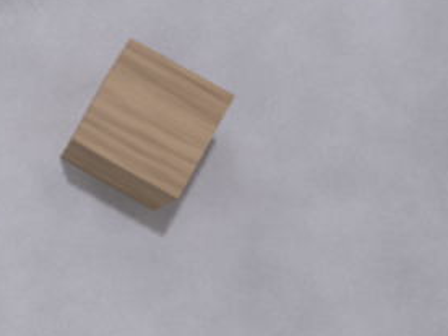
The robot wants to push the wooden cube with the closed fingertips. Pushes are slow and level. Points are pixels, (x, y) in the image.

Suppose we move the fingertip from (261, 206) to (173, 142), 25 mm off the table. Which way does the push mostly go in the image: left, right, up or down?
left

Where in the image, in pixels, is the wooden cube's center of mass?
(142, 128)

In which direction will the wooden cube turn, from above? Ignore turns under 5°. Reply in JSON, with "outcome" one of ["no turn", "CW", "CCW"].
{"outcome": "no turn"}
